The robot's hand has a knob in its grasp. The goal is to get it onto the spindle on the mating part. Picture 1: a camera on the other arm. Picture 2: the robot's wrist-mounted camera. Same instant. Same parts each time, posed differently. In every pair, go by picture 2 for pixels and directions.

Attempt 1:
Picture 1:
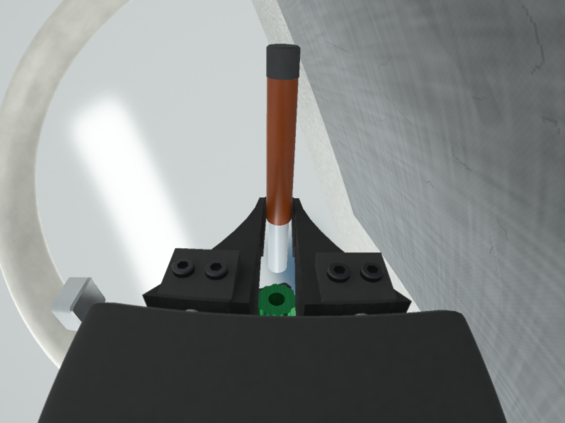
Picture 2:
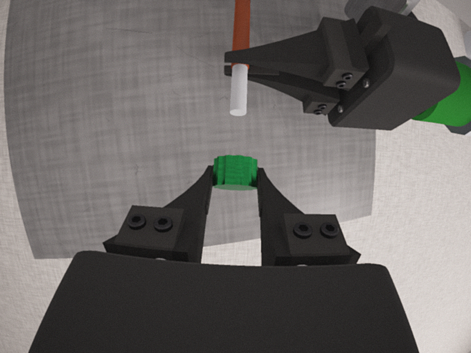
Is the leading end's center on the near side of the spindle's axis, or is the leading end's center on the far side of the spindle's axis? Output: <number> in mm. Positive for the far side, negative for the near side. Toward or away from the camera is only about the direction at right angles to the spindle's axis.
0.0
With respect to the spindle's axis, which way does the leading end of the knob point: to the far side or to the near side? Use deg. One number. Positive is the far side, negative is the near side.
0.0
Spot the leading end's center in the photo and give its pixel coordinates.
x=235, y=160
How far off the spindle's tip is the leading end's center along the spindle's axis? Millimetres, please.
24.8 mm

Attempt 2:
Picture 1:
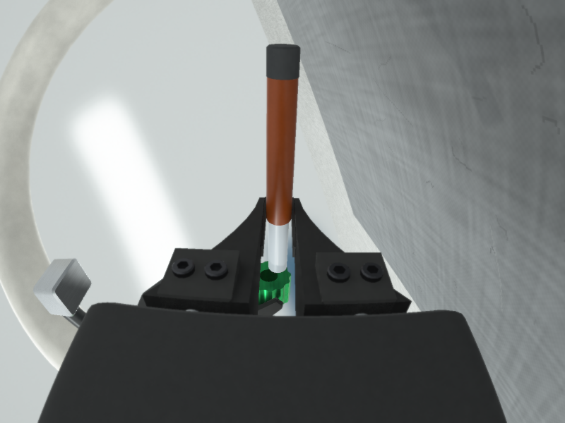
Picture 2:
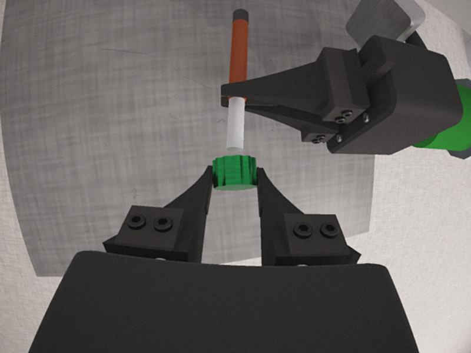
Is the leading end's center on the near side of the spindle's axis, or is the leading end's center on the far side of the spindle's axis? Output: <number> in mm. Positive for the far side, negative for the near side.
-4.0
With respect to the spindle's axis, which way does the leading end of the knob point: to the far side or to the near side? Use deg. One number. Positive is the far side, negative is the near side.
-0.1
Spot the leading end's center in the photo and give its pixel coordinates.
x=234, y=160
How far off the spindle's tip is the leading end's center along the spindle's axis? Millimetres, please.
6.6 mm

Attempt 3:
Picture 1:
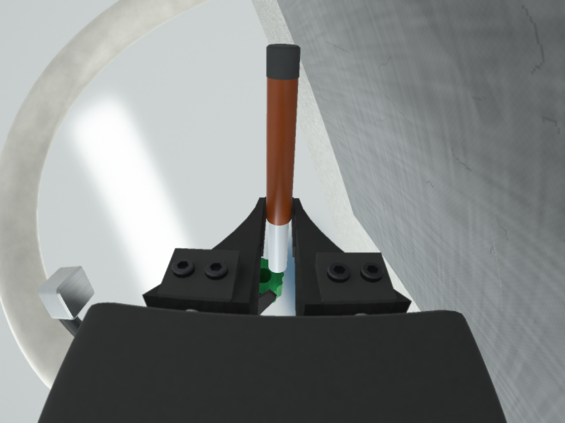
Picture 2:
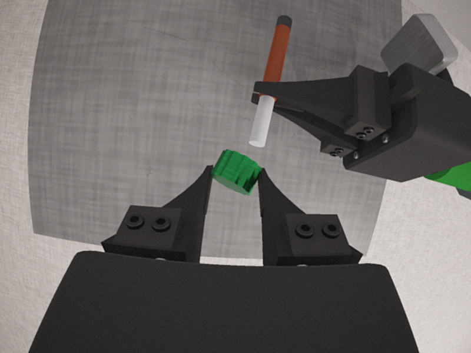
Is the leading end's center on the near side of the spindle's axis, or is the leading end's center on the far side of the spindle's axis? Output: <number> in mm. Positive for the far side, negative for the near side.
-7.2
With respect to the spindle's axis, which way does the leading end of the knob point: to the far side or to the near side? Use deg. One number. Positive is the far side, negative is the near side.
1.3
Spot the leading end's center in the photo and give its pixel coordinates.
x=242, y=160
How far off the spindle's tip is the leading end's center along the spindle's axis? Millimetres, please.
12.6 mm

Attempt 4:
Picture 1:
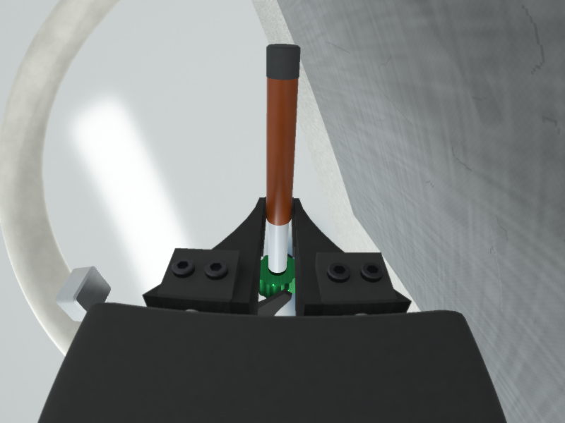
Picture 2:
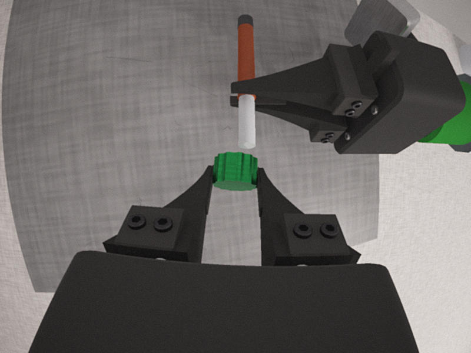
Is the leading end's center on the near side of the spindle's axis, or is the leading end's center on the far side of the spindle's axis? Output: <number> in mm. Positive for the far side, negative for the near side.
-0.4
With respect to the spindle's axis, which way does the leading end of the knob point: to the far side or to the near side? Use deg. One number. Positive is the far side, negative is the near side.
0.0
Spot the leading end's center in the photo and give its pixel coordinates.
x=236, y=159
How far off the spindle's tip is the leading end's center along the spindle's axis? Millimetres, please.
7.4 mm

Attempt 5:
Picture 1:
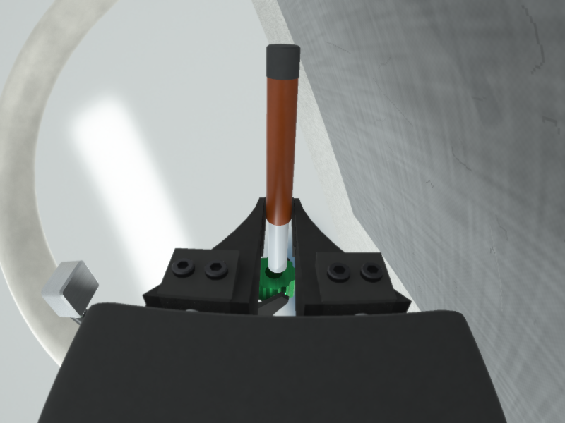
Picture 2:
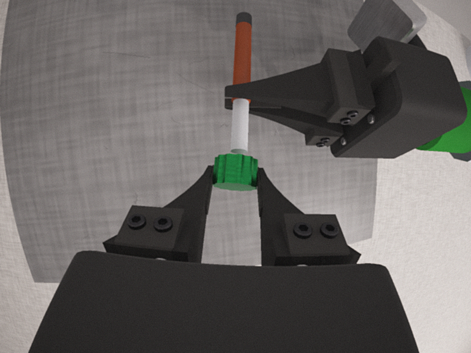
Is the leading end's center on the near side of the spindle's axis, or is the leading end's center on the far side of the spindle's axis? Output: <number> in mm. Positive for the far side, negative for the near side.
-1.6
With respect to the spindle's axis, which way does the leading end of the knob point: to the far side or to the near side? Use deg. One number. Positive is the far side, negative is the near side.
0.0
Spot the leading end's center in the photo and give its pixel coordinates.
x=236, y=160
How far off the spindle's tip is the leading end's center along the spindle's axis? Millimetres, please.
4.9 mm

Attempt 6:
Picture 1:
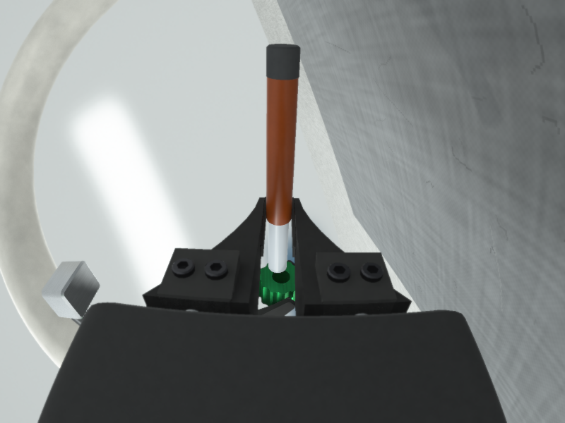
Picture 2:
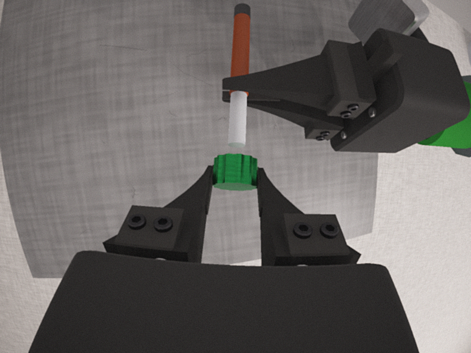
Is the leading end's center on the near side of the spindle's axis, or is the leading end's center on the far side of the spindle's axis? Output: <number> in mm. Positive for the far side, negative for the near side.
1.8
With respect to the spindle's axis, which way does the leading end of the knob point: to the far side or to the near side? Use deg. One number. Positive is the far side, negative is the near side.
2.0
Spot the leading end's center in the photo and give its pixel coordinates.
x=236, y=160
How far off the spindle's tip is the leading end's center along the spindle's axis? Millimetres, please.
6.9 mm
